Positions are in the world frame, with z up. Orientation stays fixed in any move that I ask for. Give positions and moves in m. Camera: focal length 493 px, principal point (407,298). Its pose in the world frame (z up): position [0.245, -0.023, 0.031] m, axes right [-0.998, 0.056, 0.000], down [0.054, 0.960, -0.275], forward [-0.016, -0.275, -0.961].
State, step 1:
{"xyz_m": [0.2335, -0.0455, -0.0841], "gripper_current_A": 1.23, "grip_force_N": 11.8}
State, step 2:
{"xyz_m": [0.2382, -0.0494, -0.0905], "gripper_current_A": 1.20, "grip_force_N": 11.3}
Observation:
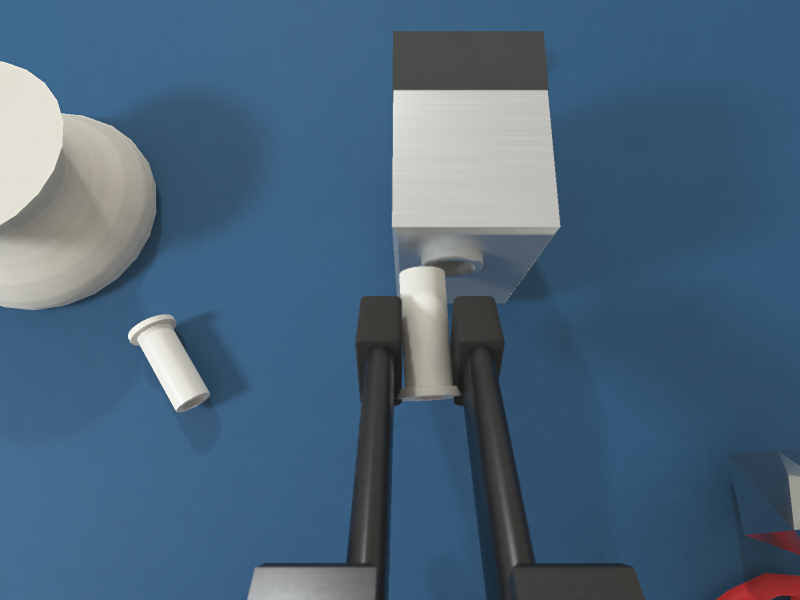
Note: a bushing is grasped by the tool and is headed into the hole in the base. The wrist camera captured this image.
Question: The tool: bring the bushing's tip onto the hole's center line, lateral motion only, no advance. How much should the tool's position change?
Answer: [-0.0078, 0.0004, -0.0007]
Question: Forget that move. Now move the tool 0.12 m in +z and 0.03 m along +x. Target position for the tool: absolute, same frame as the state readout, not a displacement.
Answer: [0.2682, -0.0494, 0.0295]
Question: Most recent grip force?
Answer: 11.3 N
